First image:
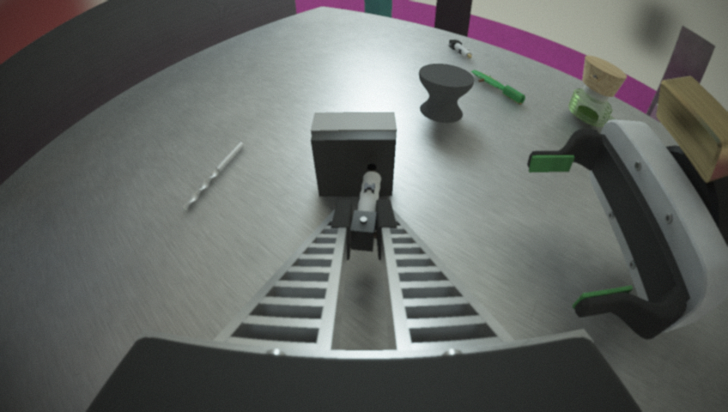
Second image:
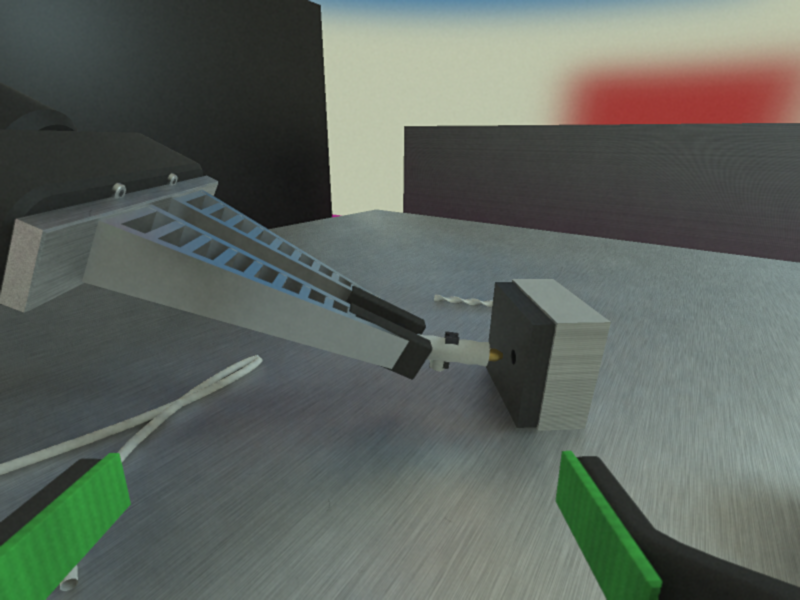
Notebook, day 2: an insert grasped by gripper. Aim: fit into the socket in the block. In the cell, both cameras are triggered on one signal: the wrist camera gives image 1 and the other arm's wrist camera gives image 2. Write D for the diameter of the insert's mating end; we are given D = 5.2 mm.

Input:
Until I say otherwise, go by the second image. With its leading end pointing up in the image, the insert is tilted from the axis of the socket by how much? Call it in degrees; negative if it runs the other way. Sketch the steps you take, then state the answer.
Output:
Leading end at [502, 356]
20 mm back along its center line: [453, 350]
If it were straight, that would be at [453, 357]
The difference has a component of 7.1 px up in the image
At about 2.5 px/mm, that's 7.1 / 2.5 = 2.8 mm
Its tail end leans asin(2.8 / 20) = 8° that way, so its leading end points down in the image
Answer: -8
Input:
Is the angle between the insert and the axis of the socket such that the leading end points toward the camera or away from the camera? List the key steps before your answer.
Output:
If it were straight, the insert would be seen about 72° from end-on
It's seen about 75° from end-on
Its tail end leans 75 - 72 = 3° away from the camera, so its leading end points toward the camera
Answer: toward
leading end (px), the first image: [373, 171]
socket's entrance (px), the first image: [371, 167]
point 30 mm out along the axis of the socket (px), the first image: [372, 205]
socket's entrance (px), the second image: [513, 357]
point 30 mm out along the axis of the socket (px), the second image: [440, 358]
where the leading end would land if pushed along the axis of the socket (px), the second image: [514, 355]
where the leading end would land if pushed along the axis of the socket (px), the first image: [373, 166]
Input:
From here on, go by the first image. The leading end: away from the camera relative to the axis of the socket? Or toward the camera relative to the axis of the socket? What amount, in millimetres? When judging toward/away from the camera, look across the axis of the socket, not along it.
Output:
toward, 1.1 mm
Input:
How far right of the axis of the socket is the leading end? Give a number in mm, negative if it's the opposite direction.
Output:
0.9
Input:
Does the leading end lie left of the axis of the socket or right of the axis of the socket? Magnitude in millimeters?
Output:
right, 0.9 mm
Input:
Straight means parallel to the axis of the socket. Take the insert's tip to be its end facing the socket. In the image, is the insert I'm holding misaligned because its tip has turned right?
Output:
Yes
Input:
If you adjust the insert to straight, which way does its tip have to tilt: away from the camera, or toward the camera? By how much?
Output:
Toward the camera, 6 degrees
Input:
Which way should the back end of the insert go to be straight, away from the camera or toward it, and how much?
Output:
Away from the camera, 6 degrees.
